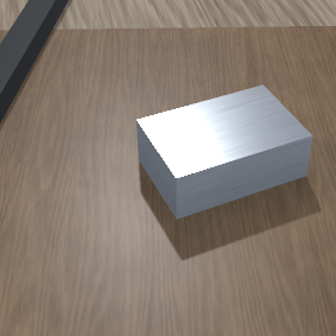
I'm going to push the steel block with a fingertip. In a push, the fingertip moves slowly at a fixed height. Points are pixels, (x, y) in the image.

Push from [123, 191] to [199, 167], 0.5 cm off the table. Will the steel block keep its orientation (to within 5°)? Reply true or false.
true

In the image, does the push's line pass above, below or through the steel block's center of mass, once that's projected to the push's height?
Through it

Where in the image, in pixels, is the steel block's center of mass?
[222, 148]

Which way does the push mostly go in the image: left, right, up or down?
right
